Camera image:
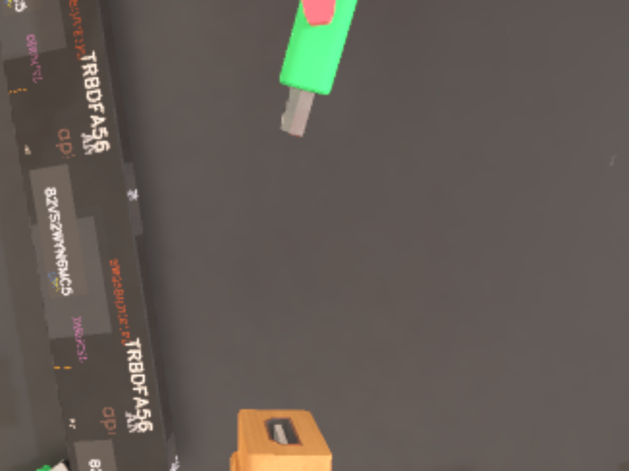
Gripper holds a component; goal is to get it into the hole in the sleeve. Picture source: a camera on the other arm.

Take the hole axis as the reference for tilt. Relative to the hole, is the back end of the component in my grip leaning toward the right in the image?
Yes
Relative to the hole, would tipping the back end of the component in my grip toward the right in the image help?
No
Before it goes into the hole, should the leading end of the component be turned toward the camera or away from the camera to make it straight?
toward
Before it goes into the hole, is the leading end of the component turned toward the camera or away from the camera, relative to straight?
away
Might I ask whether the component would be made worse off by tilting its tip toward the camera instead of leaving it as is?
No
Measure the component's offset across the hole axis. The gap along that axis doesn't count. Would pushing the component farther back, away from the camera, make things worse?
Yes
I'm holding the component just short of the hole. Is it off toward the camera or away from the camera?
It's off away from the camera.
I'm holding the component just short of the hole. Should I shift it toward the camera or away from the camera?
I should shift it toward the camera.
